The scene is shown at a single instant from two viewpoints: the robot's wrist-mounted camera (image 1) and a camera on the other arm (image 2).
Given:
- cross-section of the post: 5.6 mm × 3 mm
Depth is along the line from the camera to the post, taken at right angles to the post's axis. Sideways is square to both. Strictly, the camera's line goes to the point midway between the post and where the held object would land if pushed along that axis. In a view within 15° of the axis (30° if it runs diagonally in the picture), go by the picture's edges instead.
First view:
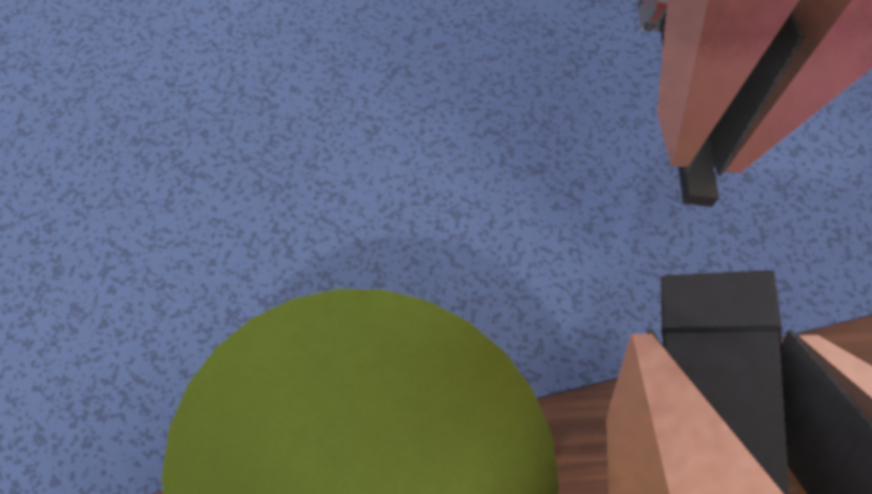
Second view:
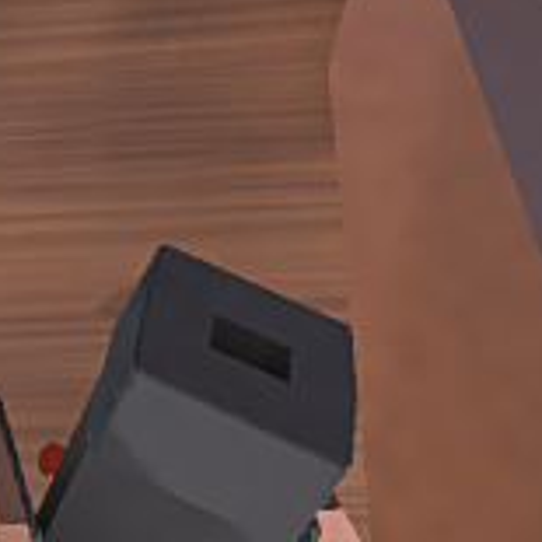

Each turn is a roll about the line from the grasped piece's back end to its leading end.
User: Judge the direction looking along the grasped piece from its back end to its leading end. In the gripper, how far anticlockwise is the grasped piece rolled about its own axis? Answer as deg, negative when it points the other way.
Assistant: 24

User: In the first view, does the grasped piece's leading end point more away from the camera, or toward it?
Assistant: away

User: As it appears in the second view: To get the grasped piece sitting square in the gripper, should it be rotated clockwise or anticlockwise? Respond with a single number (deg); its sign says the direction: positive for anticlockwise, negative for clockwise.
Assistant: 24
